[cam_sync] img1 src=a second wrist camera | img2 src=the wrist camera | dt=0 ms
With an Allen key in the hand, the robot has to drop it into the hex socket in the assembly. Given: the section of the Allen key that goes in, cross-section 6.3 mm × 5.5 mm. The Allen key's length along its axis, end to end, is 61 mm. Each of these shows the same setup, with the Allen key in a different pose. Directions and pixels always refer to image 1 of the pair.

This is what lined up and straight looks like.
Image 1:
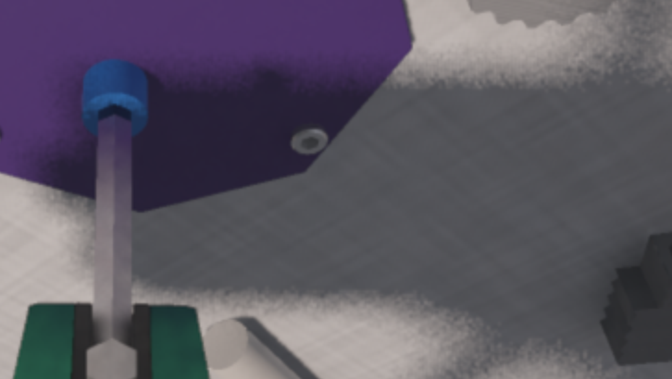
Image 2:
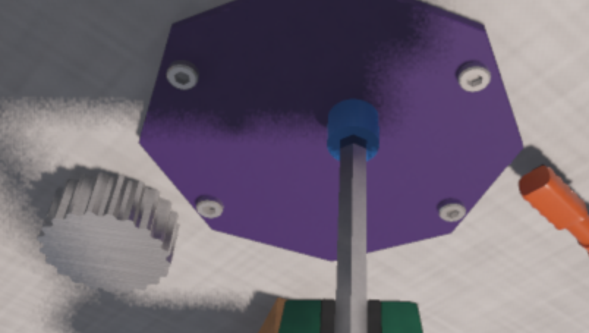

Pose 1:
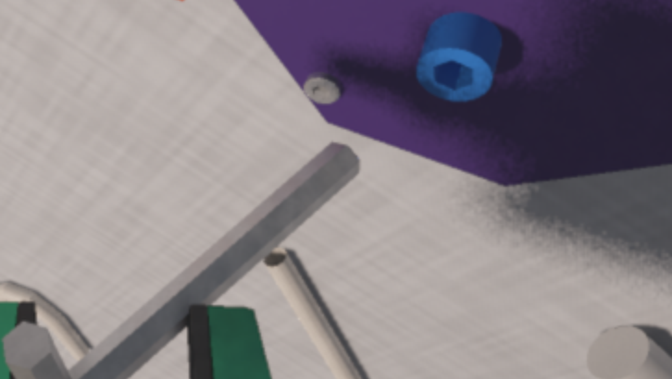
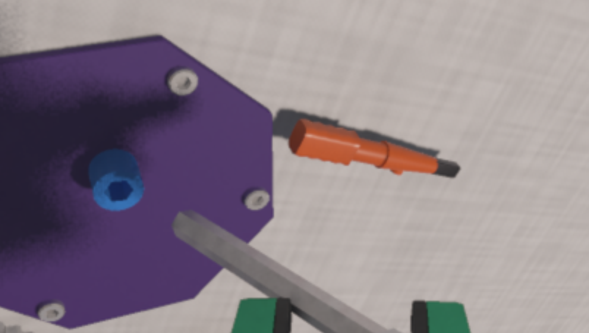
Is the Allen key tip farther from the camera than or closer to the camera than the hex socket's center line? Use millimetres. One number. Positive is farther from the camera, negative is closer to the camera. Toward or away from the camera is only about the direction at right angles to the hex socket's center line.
+3

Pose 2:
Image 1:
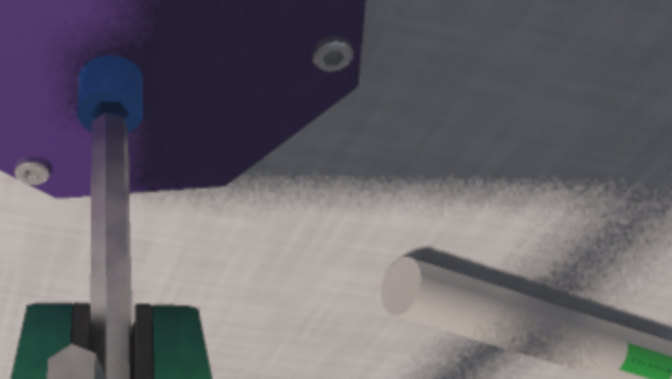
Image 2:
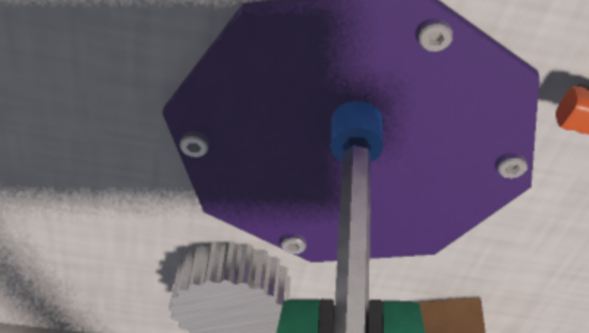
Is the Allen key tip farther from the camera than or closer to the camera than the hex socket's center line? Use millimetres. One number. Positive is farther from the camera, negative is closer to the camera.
0
